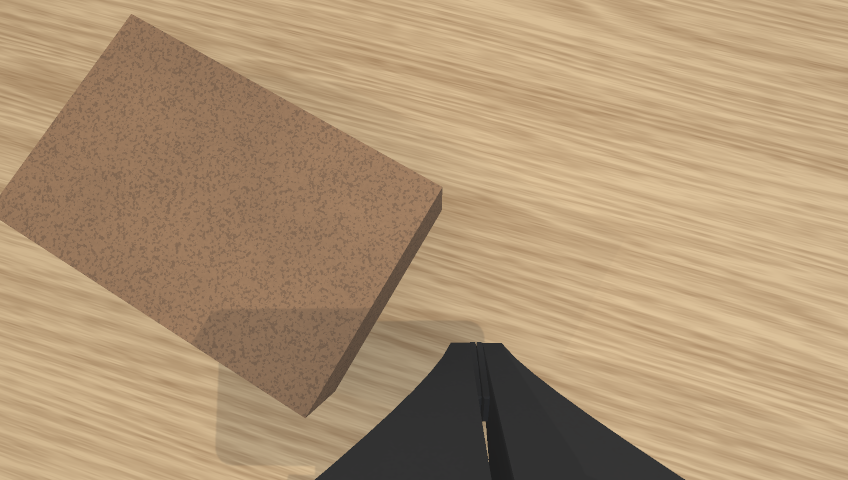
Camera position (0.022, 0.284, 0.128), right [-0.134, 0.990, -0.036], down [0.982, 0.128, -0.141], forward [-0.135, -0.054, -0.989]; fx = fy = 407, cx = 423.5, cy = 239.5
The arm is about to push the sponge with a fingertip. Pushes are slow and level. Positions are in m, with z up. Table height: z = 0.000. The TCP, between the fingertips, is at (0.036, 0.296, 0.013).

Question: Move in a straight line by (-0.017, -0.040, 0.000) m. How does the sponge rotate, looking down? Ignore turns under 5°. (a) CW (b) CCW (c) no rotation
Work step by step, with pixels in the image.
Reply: The push goes from (475, 353) to (342, 271).
In the image, it goes mostly left.
The center of mass is at (237, 211).
The push's line passes through the center of mass.
Pushing left, through the center of mass, slides it with almost no turn.
Answer: c

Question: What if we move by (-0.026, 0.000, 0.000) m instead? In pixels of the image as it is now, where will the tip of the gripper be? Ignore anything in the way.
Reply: (486, 259)

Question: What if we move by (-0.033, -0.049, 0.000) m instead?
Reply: (320, 214)
